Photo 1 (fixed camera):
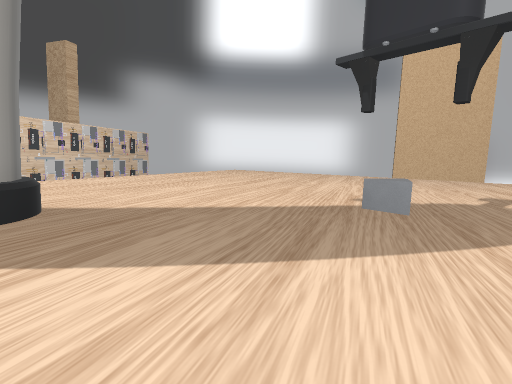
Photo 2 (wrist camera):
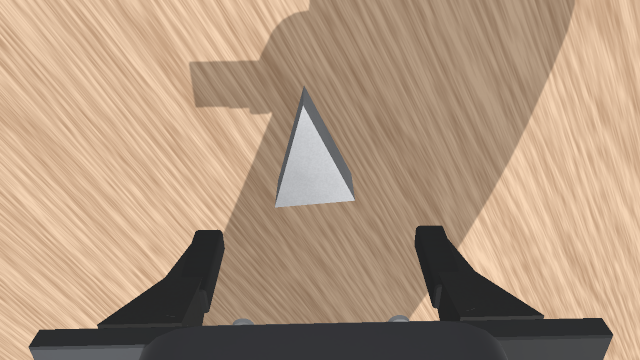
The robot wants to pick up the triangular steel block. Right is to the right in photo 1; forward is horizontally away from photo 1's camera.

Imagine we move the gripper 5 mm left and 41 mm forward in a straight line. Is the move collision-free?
Yes
